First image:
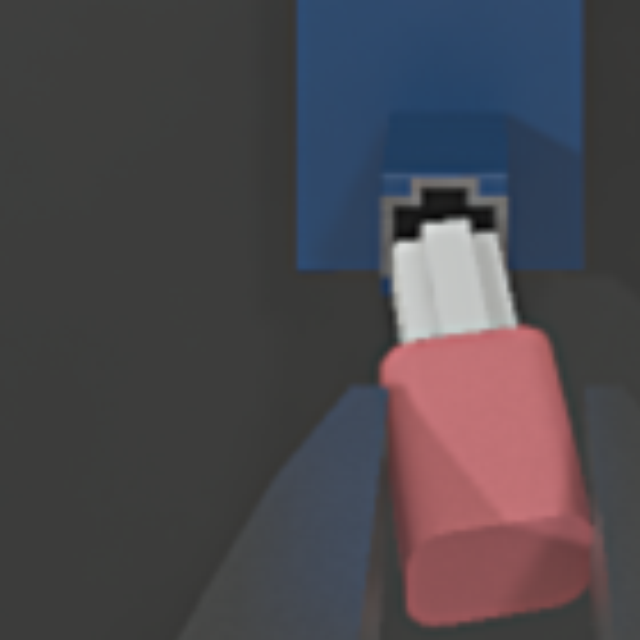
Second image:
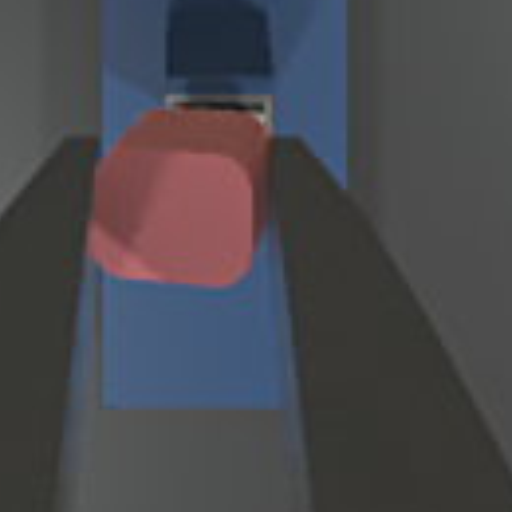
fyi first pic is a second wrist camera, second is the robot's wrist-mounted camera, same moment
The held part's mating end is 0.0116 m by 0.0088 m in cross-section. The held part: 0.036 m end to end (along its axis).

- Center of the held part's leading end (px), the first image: [443, 258]
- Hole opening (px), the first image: [444, 236]
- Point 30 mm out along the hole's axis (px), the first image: [438, 391]
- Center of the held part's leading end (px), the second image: [219, 137]
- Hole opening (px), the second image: [219, 129]
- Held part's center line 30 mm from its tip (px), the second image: [180, 200]
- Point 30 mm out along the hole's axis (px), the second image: [225, 289]
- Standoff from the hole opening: 0.3 cm
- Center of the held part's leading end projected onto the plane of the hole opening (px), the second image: [219, 122]
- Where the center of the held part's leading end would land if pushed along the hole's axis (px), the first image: [444, 243]
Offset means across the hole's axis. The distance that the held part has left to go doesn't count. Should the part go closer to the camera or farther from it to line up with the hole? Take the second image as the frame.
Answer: Farther
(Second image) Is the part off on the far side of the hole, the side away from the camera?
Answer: No
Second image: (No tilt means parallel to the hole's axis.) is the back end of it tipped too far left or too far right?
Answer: left
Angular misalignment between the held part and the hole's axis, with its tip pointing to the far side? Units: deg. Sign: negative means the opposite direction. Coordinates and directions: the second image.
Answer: 20
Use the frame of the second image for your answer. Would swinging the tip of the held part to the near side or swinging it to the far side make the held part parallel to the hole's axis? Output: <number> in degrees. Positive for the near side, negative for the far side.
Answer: 20
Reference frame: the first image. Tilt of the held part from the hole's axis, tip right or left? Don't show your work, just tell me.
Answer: Left
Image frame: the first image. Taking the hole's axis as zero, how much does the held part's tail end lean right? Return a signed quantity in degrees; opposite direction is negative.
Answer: 10
